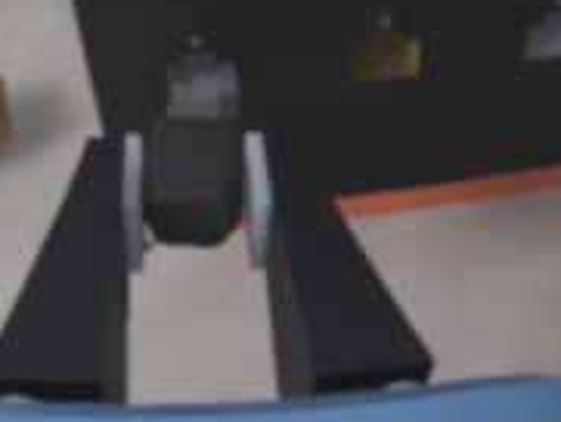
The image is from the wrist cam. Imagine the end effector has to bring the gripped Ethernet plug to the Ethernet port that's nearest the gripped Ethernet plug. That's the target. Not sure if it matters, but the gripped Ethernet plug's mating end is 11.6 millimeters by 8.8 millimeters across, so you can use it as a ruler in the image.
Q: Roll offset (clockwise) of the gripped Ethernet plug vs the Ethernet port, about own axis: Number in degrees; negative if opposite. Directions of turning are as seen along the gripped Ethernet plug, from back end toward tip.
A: 6.7

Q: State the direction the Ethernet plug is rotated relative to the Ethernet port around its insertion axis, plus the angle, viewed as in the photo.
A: clockwise, 6.7°

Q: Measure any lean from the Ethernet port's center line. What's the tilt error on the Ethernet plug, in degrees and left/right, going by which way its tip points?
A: 4.2° right

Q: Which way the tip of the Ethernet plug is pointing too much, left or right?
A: It points too much to the right.

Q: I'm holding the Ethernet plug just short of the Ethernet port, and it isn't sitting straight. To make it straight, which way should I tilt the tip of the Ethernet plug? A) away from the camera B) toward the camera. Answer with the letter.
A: B
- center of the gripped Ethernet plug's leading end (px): (206, 100)
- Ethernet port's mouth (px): (201, 81)
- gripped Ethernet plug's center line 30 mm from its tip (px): (191, 202)
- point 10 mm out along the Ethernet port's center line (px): (201, 112)
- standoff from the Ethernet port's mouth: 6 mm
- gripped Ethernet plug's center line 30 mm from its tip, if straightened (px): (206, 216)
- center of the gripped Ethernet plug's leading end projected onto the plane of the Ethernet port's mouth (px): (206, 83)
